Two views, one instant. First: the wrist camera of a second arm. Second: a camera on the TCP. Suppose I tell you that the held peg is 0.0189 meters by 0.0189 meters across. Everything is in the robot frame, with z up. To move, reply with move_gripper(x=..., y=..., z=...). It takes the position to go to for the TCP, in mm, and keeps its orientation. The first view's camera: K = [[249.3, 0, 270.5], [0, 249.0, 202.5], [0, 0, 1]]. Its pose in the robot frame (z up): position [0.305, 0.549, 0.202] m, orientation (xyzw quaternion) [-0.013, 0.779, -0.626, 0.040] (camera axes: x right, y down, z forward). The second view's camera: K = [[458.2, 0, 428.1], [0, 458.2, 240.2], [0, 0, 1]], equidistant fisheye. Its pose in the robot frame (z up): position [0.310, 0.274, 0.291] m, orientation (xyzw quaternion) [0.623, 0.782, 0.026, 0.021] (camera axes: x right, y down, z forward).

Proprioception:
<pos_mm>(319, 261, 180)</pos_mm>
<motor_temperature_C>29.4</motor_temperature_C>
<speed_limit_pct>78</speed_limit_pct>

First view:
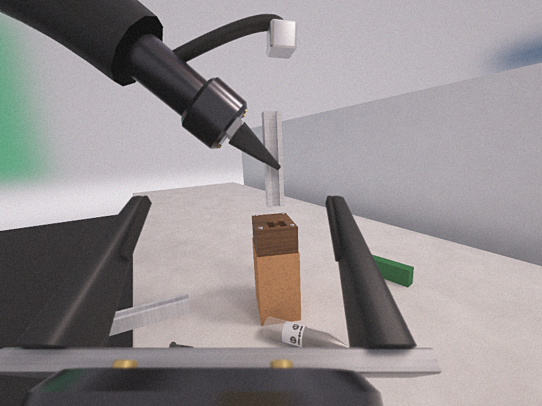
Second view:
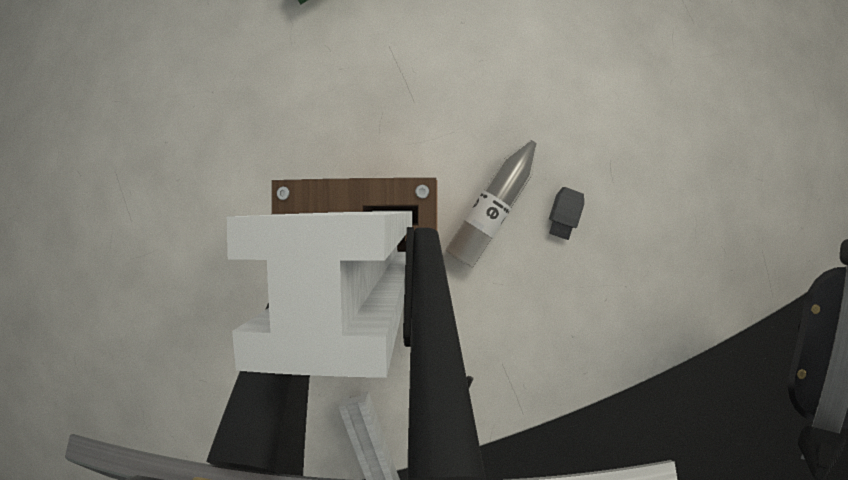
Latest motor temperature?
29.4 C
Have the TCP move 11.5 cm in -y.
move_gripper(x=319, y=146, z=180)
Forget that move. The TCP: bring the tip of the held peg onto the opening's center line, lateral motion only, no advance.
move_gripper(x=318, y=261, z=180)
